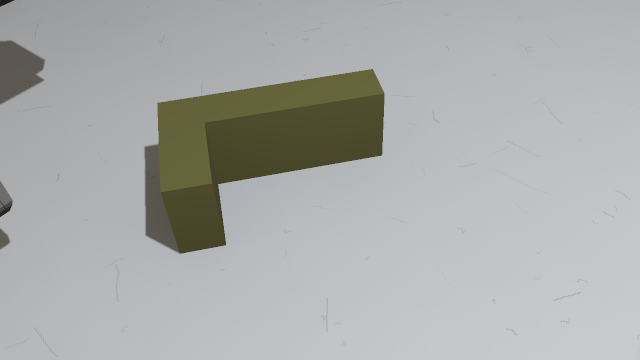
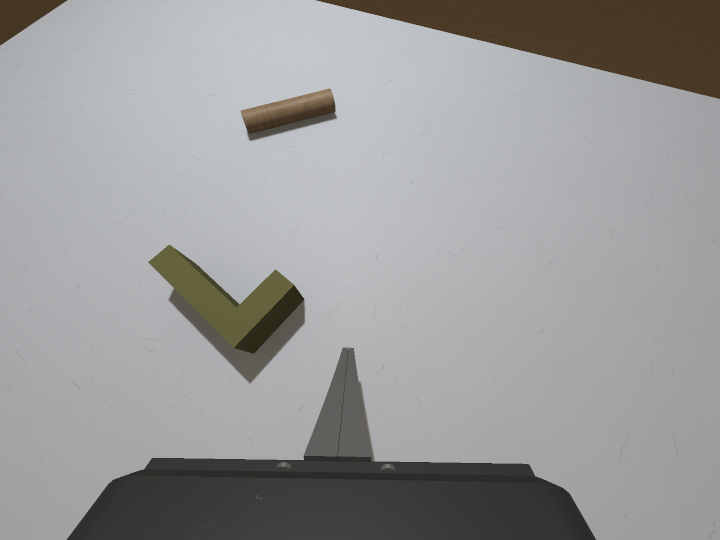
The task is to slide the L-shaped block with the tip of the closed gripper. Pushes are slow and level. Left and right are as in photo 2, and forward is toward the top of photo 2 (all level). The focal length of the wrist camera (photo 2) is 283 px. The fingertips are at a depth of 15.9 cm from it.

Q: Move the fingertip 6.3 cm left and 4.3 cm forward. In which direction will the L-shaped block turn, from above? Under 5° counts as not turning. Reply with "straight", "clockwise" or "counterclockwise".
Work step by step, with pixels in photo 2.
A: The push goes from (348, 355) to (249, 283).
In photo 2, it goes mostly left.
The center of mass is at (228, 300). Projected to the push's height, it's at (222, 296).
The push's line passes above the center of mass.
Pushing left, above the center of mass, turns it counterclockwise.
Answer: counterclockwise
